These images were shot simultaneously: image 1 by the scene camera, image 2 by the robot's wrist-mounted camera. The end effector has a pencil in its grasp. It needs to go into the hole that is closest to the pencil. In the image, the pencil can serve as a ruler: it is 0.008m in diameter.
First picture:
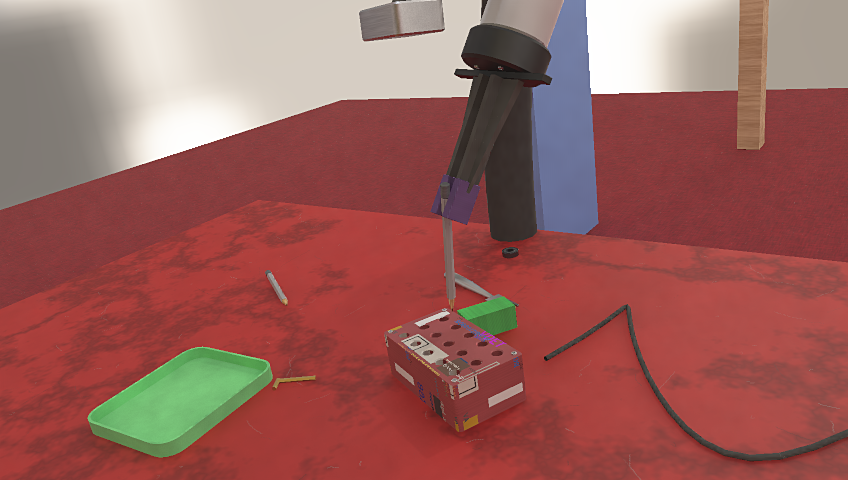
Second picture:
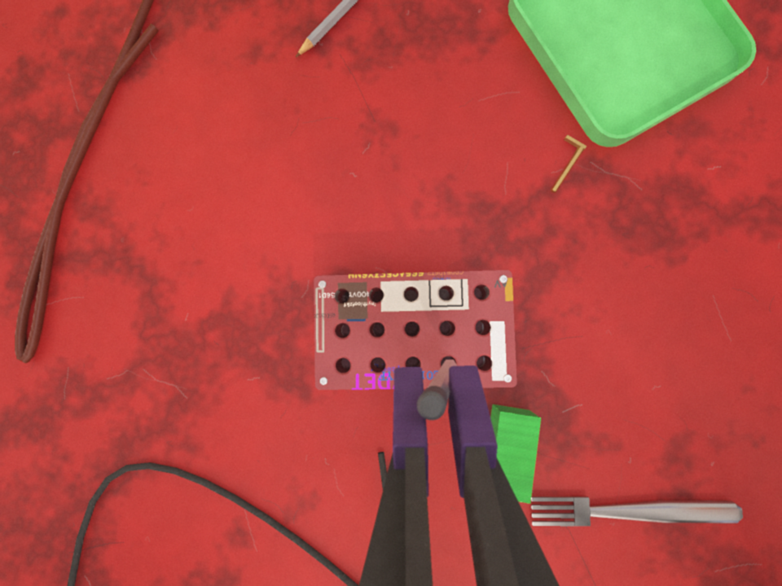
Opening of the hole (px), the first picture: (455, 326)
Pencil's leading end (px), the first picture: (452, 311)
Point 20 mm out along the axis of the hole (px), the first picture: (453, 307)
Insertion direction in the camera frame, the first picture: [0.14, 0.93, 0.35]
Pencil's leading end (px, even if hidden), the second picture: (451, 363)
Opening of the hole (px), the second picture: (448, 363)
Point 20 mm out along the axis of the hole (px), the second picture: (452, 367)
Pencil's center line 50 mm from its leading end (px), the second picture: (446, 373)
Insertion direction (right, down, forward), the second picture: [0.07, 0.07, 1.00]
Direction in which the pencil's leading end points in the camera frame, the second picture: [0.20, 0.06, 0.98]
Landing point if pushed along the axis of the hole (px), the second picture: (448, 361)
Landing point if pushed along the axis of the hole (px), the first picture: (454, 326)

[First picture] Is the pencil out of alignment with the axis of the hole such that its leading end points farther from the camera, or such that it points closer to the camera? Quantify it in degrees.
Farther, 6.9°

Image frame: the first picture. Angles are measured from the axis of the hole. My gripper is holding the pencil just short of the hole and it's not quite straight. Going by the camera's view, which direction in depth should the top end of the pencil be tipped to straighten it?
Away from the camera

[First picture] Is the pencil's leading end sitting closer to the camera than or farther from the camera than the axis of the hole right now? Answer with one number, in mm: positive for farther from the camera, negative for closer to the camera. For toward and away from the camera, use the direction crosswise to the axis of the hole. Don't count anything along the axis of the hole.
-1

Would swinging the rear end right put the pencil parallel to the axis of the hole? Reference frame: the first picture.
No

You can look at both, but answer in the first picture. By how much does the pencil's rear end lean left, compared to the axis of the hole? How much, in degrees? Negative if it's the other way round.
-4.1

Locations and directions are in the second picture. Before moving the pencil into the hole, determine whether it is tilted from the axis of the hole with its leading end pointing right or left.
Right

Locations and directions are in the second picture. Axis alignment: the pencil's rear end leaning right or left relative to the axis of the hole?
Left
